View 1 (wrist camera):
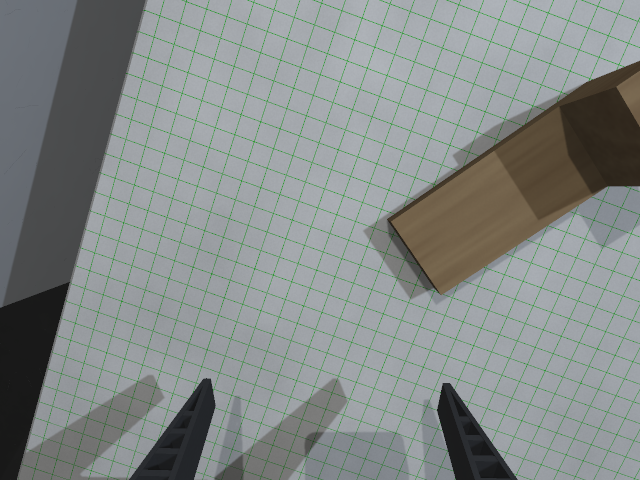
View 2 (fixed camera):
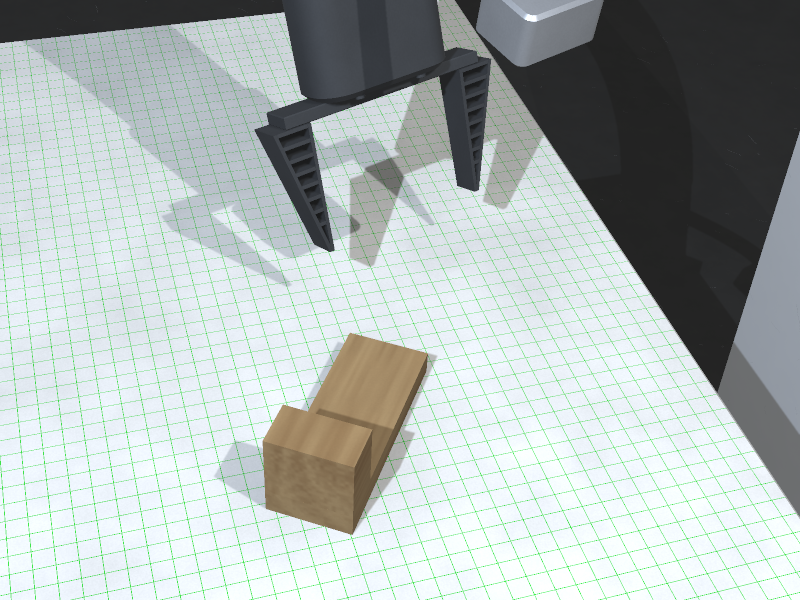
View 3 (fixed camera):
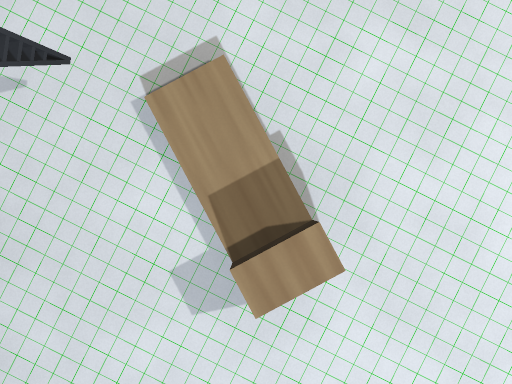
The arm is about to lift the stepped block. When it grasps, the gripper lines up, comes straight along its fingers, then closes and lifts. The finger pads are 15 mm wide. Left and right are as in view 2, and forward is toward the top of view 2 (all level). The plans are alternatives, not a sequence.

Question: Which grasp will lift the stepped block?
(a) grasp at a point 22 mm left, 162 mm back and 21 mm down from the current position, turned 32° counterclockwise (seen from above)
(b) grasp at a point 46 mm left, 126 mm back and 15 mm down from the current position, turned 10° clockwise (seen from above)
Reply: (a)

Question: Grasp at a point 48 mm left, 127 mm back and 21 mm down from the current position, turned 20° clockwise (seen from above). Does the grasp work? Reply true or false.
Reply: false

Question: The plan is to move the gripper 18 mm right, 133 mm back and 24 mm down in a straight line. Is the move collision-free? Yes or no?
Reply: No
